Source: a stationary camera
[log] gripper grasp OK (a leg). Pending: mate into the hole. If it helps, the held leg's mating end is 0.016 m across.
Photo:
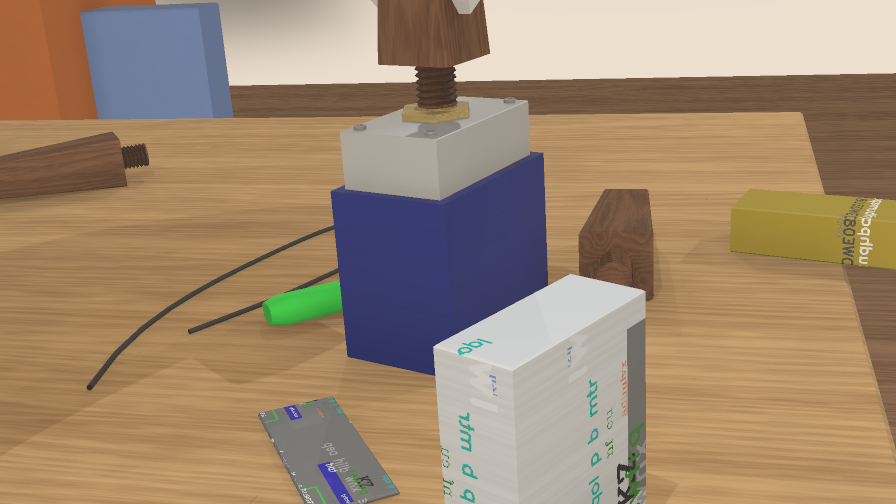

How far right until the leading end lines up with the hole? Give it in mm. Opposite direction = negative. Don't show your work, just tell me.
-1

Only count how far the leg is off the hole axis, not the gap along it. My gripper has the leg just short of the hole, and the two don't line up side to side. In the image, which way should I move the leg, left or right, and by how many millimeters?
Left, 1 mm

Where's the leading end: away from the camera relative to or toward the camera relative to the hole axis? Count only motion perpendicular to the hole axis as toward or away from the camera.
Toward
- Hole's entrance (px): (435, 106)
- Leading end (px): (437, 104)
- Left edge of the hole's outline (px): (413, 108)
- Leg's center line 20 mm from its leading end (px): (434, 52)
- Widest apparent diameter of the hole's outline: 44 px
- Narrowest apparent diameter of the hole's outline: 9 px
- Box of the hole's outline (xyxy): [413, 102, 457, 111]
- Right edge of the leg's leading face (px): (456, 103)
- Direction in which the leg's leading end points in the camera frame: [0.06, 0.94, 0.33]
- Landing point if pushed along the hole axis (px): (438, 112)
